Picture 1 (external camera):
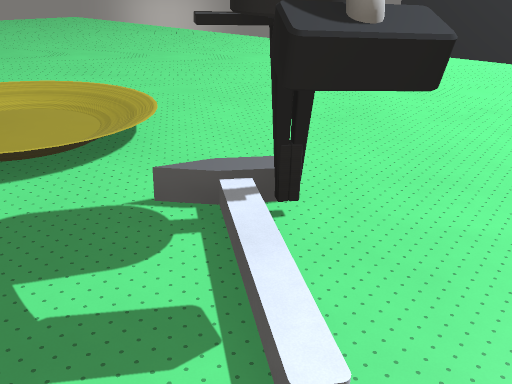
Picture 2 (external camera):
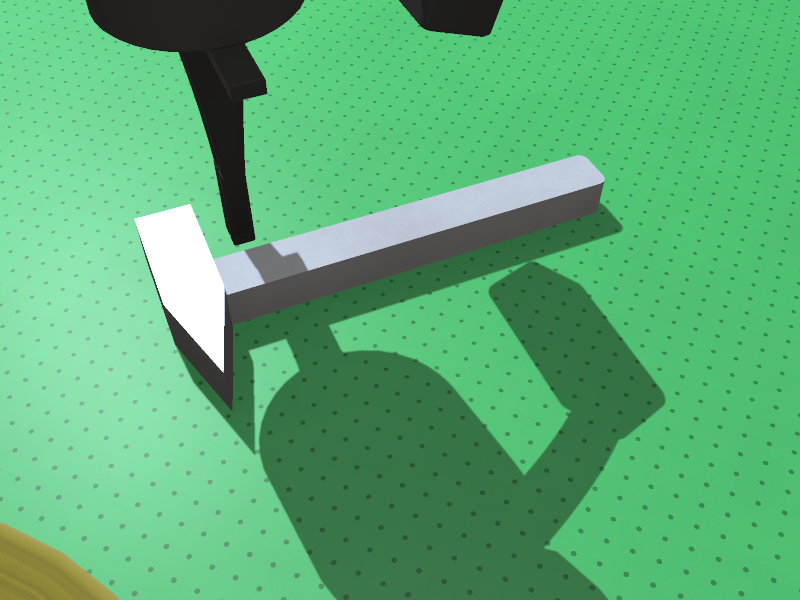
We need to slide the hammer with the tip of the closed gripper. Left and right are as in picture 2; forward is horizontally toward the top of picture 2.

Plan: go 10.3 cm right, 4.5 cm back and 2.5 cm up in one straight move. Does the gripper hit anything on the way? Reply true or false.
true
